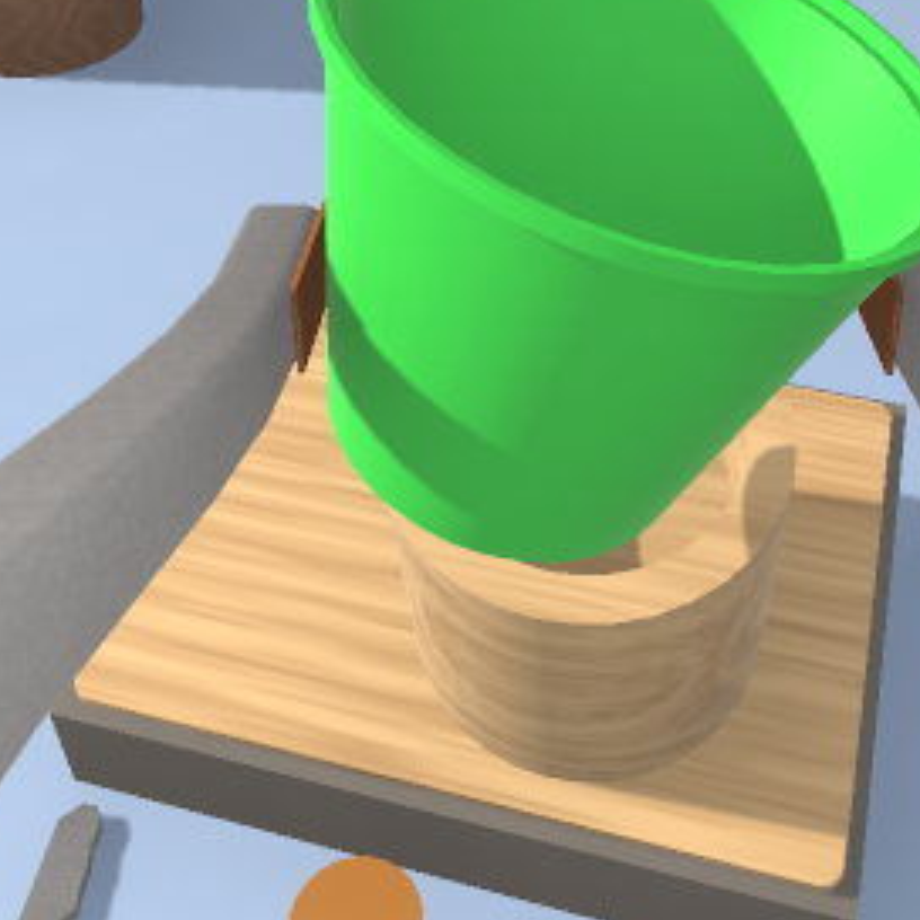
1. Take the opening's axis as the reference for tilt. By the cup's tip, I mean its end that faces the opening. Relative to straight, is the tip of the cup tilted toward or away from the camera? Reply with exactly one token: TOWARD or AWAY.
TOWARD

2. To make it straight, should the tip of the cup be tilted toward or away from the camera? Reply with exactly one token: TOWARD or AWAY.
AWAY

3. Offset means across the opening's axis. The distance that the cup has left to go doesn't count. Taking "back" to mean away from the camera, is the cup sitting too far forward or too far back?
too far forward

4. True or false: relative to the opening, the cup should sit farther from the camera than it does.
True

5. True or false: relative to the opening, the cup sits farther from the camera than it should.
False

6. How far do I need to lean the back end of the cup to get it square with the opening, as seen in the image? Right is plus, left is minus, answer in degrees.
-18.2°

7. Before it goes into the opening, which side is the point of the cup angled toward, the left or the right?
It's angled toward the left.

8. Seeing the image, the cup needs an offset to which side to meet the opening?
The right

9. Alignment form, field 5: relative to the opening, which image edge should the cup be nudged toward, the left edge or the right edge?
Right edge
